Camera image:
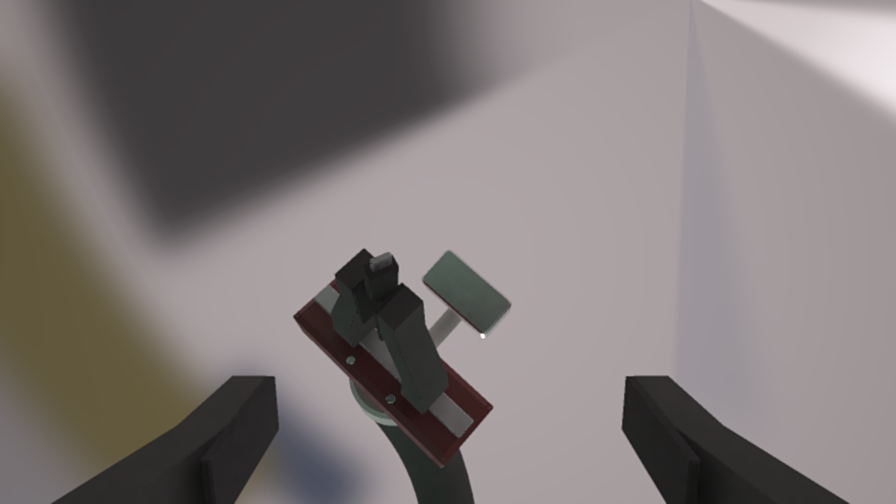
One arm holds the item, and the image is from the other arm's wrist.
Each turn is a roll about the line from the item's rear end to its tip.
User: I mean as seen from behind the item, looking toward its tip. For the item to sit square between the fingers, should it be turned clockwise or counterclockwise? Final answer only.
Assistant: Clockwise
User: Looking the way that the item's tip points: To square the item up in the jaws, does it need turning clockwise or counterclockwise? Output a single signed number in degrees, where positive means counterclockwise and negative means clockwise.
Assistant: -19
